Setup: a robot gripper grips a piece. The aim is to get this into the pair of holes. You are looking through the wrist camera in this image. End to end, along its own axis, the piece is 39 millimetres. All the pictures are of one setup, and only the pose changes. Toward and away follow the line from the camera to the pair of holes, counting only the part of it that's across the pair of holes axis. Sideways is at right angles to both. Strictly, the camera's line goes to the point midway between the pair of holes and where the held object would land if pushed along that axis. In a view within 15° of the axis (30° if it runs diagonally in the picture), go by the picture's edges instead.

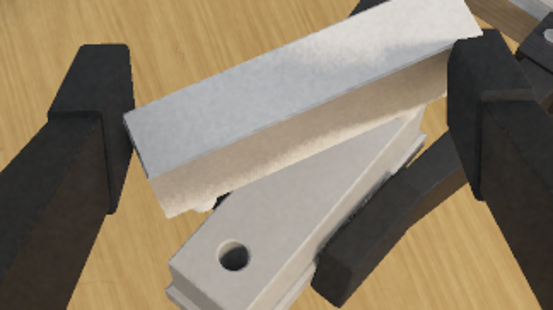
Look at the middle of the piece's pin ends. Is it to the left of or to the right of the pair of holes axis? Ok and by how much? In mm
0 mm
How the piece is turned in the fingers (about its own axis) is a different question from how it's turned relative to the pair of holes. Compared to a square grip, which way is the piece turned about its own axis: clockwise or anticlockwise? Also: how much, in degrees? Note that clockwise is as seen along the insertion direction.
Anticlockwise, 23°

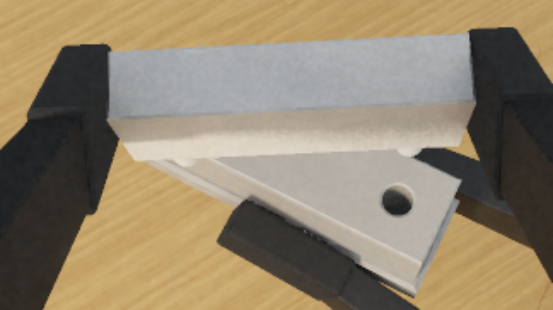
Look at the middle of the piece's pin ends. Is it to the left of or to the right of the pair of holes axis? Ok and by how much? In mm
0 mm
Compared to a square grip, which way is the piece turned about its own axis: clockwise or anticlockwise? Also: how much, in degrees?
0°

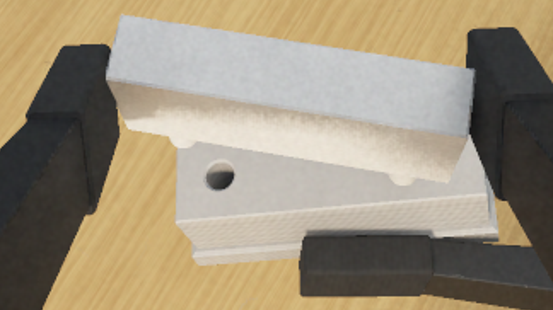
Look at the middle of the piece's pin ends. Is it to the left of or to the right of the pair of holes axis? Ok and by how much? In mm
Left, 4 mm
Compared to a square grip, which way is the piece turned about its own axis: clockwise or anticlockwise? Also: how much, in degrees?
Clockwise, 12°

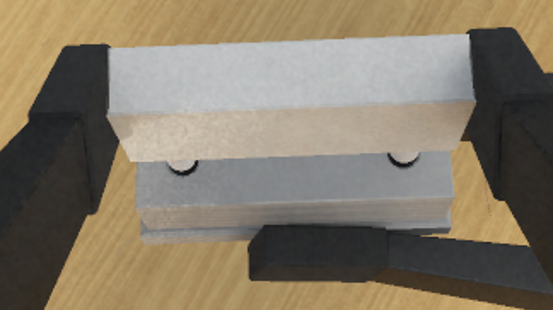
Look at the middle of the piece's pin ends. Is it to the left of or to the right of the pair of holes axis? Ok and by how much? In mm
0 mm
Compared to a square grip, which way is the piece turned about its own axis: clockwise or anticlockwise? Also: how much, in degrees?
0°

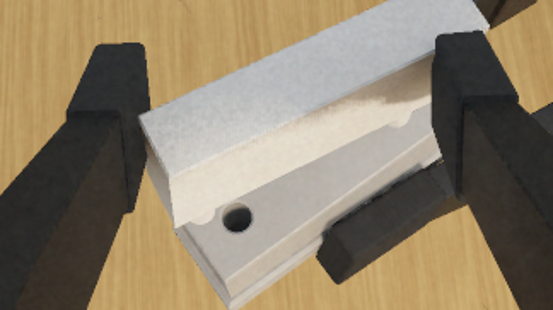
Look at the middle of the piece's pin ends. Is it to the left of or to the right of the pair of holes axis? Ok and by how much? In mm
Left, 4 mm
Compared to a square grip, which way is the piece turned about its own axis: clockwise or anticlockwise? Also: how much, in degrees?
Anticlockwise, 27°

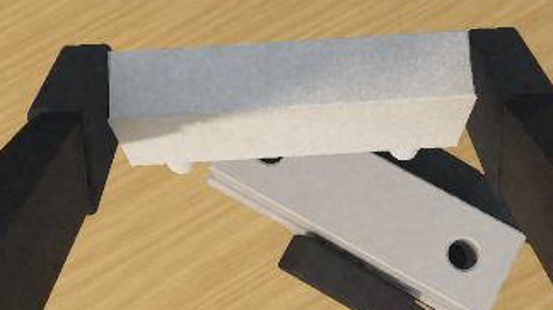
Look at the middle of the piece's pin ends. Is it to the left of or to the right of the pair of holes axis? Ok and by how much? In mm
Left, 14 mm
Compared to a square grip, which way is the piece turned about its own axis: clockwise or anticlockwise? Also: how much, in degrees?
Anticlockwise, 1°

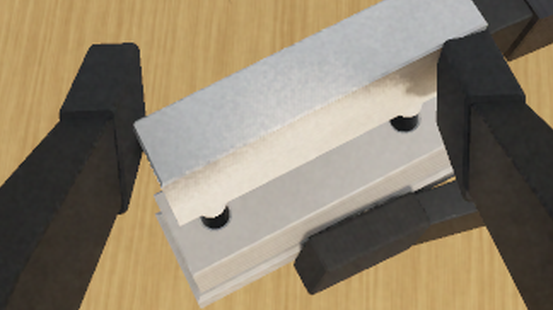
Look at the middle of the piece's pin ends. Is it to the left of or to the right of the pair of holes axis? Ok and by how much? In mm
0 mm
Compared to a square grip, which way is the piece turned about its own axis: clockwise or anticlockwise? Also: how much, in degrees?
Anticlockwise, 26°

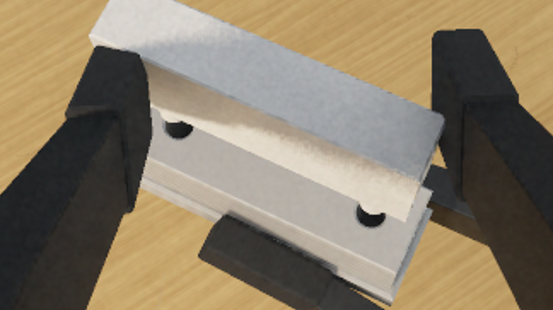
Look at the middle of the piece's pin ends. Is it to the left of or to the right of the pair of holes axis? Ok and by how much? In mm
0 mm
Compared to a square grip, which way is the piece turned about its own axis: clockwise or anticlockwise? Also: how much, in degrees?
Clockwise, 28°
